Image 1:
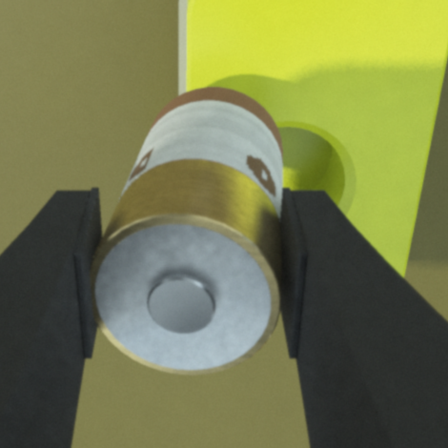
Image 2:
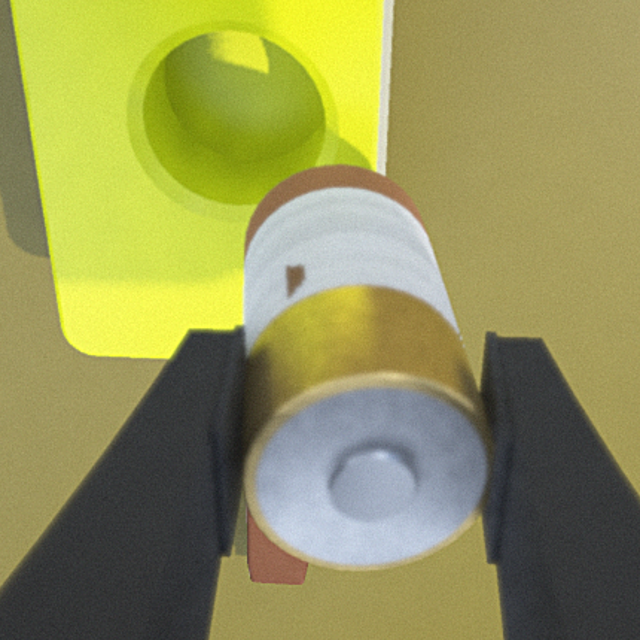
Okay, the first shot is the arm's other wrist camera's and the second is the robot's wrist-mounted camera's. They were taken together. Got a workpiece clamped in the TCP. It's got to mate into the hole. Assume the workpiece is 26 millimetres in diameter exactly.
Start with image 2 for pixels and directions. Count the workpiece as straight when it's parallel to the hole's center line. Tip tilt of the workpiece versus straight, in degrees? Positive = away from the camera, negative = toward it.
+2°

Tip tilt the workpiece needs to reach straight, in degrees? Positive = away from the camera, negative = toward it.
-2°

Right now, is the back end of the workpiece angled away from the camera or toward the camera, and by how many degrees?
Toward the camera, 2 degrees

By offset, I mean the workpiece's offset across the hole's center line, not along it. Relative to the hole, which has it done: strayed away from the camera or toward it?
away

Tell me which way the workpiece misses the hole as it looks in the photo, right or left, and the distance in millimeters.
Right, 18 millimeters

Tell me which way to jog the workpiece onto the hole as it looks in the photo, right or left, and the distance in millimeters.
Left, 18 millimeters

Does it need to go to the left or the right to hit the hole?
left

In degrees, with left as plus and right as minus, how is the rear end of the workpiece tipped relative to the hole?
-6°
